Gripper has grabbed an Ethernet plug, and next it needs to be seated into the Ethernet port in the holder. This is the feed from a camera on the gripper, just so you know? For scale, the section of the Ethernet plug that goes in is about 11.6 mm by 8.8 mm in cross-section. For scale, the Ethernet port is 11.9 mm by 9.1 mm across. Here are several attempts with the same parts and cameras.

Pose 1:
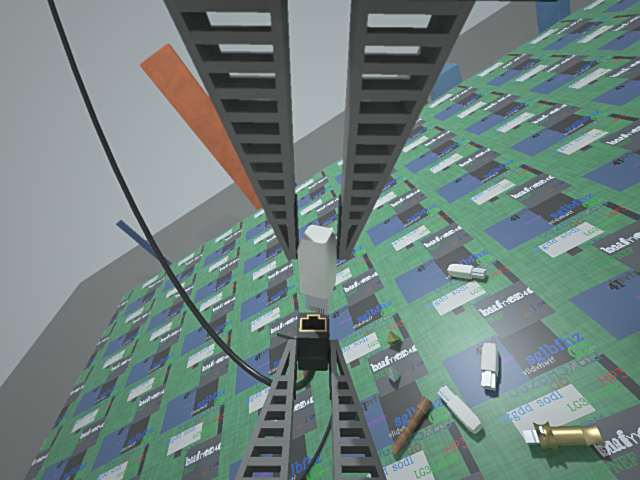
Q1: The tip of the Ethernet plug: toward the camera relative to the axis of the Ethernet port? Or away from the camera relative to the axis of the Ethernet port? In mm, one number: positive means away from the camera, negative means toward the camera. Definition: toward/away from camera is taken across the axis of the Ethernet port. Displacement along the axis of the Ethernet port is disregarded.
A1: +4.2

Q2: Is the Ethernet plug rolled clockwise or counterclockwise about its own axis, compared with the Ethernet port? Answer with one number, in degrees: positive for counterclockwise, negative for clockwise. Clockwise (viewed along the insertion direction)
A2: -20.1

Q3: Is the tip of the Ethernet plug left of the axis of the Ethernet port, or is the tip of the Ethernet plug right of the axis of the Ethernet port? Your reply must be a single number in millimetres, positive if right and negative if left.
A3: +2.9

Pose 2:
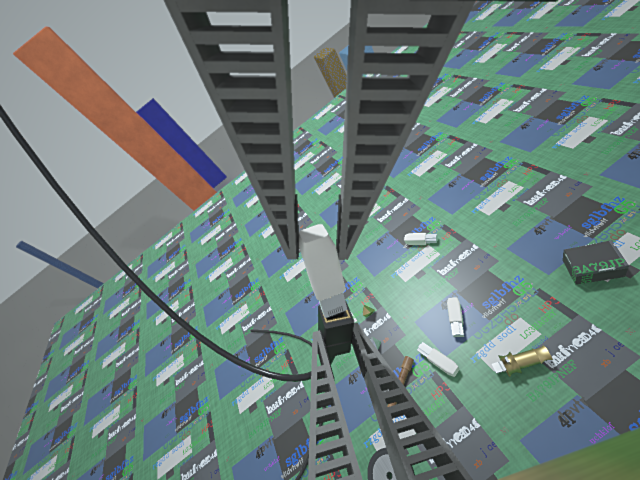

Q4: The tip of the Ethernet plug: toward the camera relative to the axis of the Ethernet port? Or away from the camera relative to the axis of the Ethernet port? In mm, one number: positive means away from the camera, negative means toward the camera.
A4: -7.1

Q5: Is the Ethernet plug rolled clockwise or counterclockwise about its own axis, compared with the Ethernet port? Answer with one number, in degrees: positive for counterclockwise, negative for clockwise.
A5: +1.7

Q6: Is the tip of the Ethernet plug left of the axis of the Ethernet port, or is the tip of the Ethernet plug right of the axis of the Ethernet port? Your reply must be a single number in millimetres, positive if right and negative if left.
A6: -1.0

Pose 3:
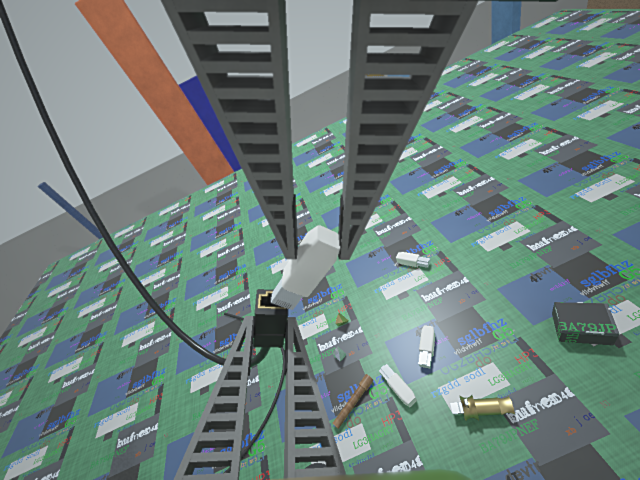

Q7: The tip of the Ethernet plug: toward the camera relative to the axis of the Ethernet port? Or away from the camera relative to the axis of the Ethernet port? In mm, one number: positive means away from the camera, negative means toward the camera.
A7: -1.1

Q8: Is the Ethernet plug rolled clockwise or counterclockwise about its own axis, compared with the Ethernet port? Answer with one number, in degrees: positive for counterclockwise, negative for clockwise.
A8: -4.9

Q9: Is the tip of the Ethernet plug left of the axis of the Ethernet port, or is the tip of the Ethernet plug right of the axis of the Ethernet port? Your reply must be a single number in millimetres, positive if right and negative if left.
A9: +4.9

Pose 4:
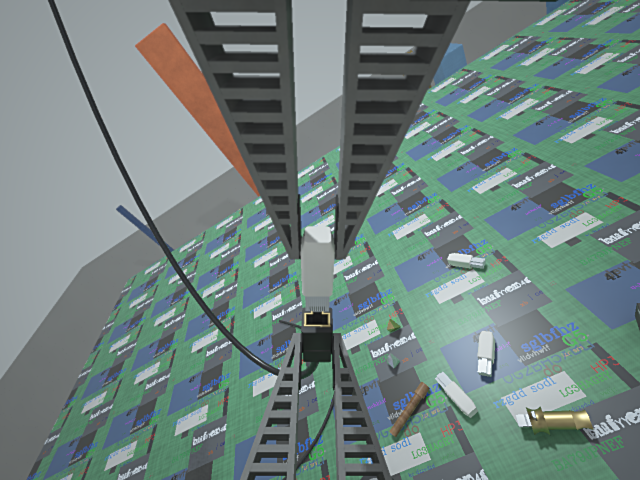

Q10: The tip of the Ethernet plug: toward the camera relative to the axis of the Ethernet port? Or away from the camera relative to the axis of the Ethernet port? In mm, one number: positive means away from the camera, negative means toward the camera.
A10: 0.0

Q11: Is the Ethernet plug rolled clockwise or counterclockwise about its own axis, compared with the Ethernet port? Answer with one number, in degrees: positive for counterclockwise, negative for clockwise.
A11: 0.0

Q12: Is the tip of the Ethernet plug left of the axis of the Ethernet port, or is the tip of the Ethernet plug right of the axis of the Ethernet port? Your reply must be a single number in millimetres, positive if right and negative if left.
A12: 0.0

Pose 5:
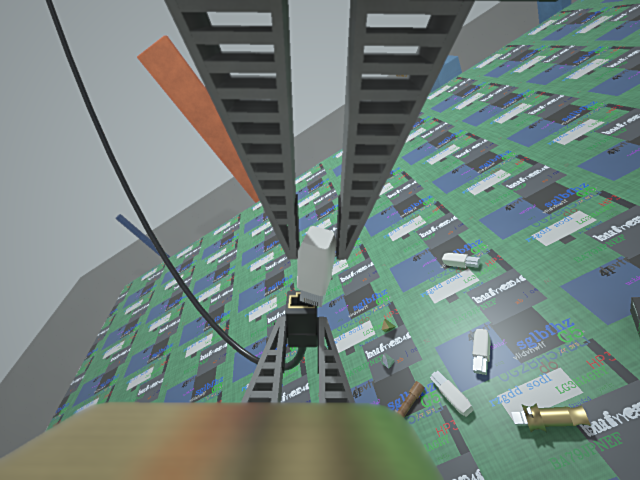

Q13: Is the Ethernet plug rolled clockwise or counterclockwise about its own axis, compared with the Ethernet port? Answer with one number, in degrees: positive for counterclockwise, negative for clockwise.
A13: -17.6

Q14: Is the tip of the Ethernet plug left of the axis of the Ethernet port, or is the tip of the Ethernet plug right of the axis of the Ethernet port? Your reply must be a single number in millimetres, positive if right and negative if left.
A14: +5.6

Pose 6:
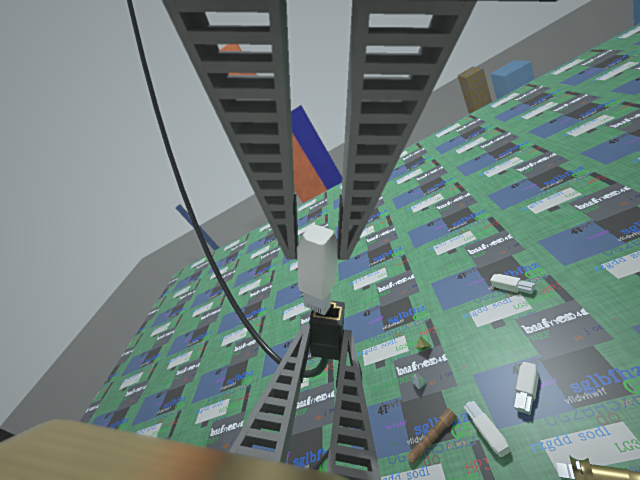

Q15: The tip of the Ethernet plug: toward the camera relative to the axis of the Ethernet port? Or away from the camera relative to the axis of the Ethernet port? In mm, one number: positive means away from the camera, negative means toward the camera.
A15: +1.5

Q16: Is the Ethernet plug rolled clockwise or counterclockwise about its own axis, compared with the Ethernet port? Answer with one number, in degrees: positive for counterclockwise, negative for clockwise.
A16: -18.7

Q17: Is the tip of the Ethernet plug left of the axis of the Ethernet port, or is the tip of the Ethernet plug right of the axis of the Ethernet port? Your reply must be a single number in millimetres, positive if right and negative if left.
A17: -5.2

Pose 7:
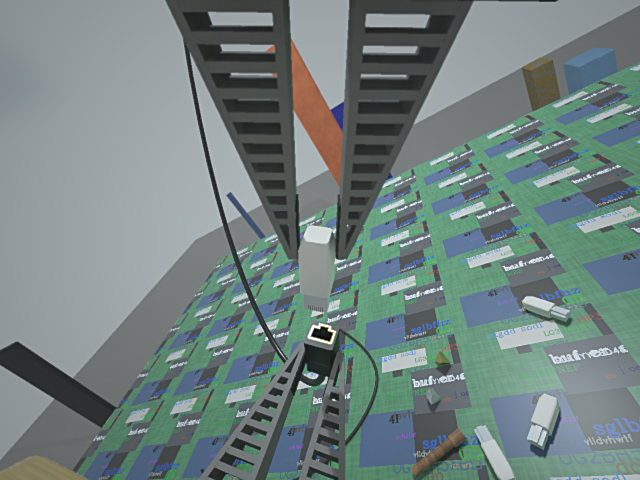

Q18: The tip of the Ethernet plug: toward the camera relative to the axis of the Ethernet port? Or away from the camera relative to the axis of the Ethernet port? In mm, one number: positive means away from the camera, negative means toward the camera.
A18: +0.3

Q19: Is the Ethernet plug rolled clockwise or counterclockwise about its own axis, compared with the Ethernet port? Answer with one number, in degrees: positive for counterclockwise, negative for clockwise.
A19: +5.6

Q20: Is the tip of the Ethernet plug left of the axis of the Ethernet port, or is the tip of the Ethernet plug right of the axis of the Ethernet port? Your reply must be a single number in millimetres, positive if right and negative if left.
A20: -1.6

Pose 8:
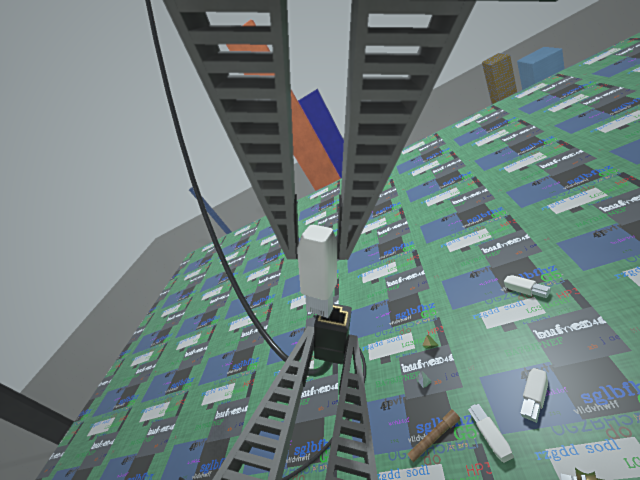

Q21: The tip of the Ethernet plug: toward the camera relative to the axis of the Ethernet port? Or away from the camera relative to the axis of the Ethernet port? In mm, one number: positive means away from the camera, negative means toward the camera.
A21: +2.9

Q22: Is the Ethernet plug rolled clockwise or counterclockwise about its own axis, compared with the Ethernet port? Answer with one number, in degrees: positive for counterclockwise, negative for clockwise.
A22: -10.1

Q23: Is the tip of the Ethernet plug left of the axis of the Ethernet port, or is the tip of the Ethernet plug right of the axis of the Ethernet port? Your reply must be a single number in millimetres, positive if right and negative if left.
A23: -6.8
